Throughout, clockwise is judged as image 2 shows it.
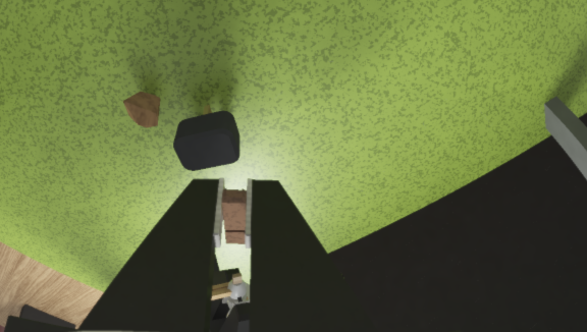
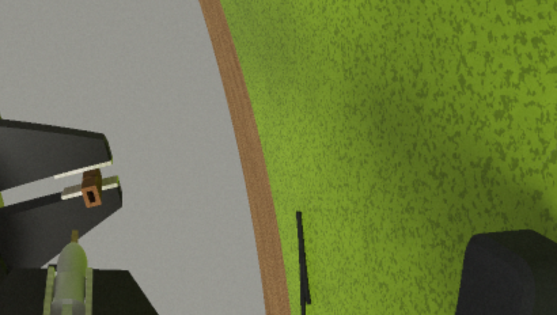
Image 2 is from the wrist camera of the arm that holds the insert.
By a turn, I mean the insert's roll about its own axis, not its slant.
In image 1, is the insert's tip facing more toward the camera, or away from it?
toward
